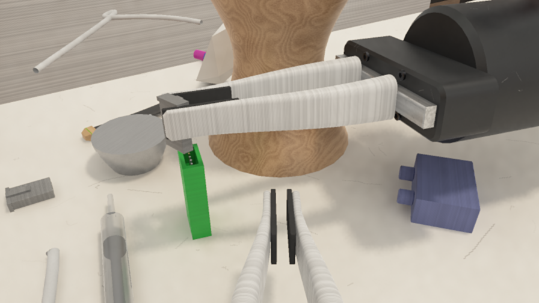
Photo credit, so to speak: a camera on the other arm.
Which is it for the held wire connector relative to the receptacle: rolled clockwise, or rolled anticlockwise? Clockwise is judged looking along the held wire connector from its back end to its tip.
anticlockwise

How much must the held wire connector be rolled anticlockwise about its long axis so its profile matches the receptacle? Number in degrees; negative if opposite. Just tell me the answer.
-27

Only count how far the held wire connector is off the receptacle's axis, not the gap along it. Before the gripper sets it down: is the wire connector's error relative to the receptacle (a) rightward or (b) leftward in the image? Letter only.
b

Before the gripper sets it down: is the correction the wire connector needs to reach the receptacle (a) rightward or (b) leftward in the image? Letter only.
a

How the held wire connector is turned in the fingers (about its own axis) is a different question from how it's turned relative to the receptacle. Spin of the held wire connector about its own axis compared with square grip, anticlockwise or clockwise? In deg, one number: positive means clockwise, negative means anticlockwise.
-27

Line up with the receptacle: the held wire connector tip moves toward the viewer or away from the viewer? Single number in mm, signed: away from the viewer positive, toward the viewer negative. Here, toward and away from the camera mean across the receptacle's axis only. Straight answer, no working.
2.8

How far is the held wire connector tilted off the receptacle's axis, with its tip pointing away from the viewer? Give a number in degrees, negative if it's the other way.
-7

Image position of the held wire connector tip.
(179, 147)

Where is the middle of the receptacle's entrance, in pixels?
(190, 155)

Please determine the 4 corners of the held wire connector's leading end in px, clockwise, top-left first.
(165, 144), (175, 140), (193, 150), (183, 154)

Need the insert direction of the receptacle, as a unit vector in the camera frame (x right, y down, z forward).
[0.00, 0.82, 0.57]

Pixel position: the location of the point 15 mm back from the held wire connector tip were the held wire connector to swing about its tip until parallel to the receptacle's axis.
(175, 119)

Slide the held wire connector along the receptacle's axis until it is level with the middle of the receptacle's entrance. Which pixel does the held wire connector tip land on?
(181, 160)

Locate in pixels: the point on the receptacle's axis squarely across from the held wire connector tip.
(188, 142)

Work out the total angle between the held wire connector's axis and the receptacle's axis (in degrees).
7
